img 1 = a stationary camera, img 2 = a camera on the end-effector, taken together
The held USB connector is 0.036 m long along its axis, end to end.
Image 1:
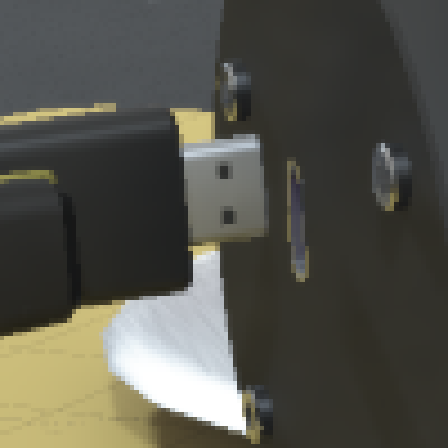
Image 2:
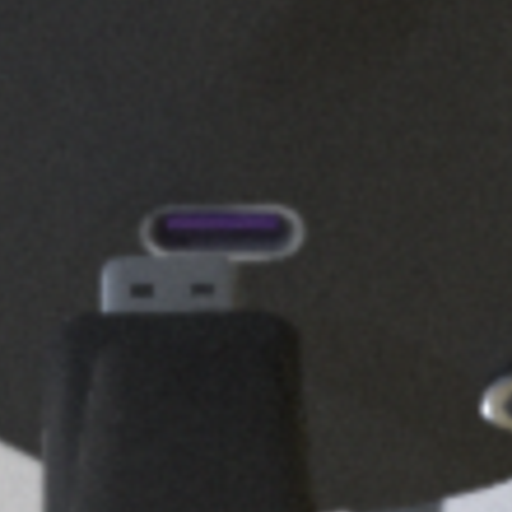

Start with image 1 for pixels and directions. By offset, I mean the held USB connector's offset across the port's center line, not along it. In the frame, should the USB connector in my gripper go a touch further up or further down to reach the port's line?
down

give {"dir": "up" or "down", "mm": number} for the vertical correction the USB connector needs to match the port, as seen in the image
{"dir": "down", "mm": 3.3}

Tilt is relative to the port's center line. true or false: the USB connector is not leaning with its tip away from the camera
true

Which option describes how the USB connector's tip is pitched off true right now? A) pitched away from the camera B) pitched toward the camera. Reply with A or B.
B
